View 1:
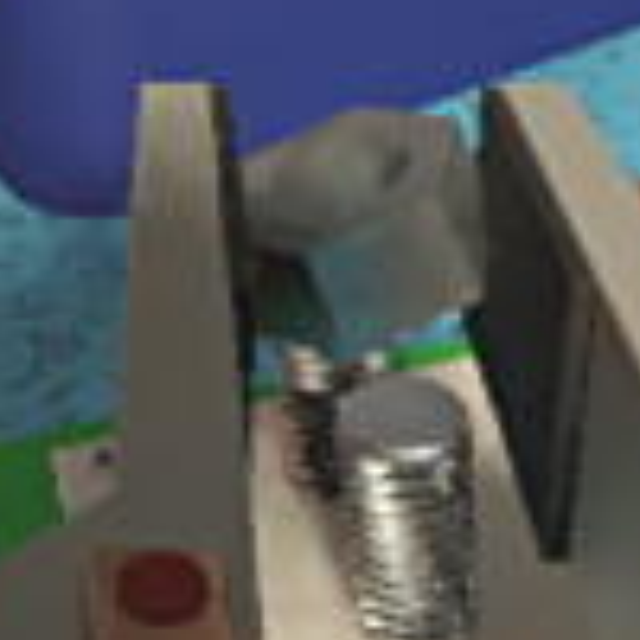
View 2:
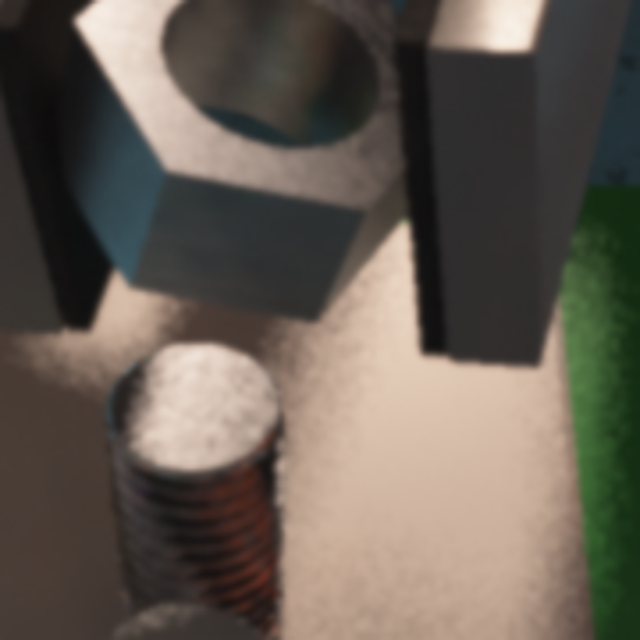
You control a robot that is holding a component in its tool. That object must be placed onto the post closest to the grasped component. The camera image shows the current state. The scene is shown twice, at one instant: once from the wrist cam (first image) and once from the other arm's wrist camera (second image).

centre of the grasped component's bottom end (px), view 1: (377, 279)
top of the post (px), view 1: (402, 412)
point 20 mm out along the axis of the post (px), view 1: (388, 211)
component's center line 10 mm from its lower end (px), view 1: (335, 178)
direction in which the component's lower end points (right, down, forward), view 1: [0.38, 0.88, 0.29]
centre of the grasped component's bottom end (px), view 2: (227, 186)
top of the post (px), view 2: (194, 405)
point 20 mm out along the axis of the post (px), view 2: (182, 170)
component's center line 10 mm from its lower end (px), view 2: (270, 65)
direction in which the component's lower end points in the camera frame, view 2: [-0.25, 0.51, 0.82]
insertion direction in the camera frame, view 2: [0.01, 0.59, 0.81]
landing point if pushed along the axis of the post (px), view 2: (232, 368)
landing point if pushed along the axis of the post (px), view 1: (389, 439)

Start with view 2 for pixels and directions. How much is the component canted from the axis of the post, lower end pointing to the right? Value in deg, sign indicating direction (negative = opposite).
-15

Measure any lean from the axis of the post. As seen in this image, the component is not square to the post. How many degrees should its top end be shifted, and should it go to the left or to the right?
15 degrees, to the left

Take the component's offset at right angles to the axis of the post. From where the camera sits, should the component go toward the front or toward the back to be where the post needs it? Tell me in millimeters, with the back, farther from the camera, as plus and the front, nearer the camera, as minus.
-3 mm

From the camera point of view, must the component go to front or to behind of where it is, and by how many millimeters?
To front, 3 mm

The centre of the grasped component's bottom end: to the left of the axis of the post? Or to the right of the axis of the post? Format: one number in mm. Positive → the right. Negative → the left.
3

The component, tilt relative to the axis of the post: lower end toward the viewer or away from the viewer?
away

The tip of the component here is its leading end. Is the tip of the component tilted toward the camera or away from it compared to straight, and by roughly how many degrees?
Away from the camera, 5°
